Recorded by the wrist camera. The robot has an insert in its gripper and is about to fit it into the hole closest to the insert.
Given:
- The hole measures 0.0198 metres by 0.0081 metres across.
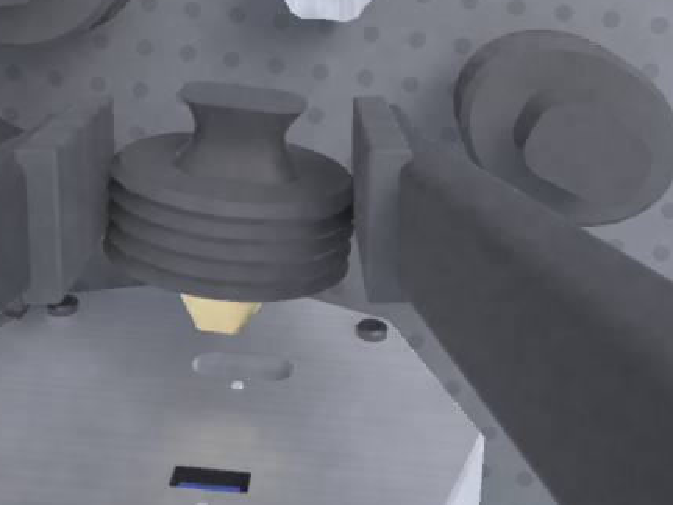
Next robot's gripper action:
Swing the insert's back end 5 degrees left and 3 degrees to the far side, pivoting on its tip. Turn it 5 degrees clockwise, as seen from its back end. Move the insert 4.9 mm right and 6.3 mm to the far side. Then push it straight in.
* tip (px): [218, 327]
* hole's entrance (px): [243, 366]
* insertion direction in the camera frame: [-0.04, 0.99, 0.16]
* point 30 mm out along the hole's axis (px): [247, 218]
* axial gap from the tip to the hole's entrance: 11.5 mm
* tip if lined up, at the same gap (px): [244, 310]
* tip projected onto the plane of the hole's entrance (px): [216, 385]
